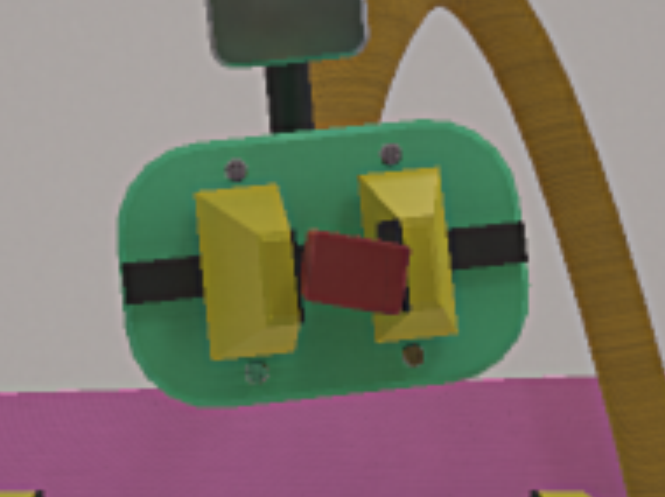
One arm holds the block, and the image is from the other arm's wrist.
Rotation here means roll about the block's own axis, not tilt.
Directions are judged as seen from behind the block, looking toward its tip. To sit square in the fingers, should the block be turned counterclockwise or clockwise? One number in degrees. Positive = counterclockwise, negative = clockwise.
-16
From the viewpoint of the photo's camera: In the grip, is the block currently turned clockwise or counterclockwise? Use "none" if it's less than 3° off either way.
Clockwise
